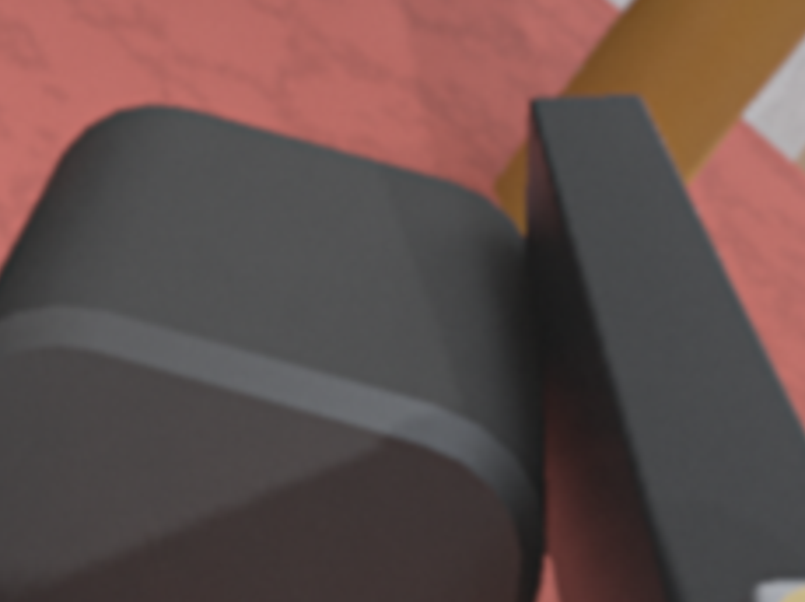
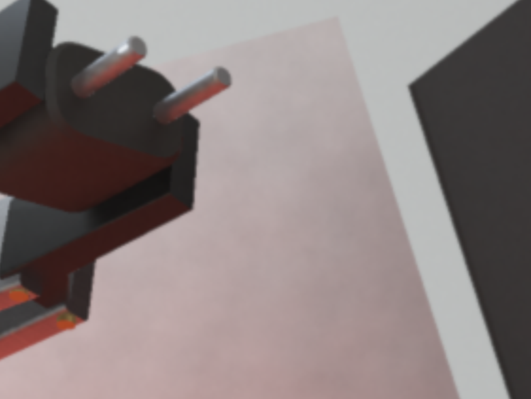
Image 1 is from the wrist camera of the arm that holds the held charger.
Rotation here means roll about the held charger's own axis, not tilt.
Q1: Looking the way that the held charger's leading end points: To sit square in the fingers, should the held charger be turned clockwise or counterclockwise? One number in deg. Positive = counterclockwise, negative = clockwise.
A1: 14
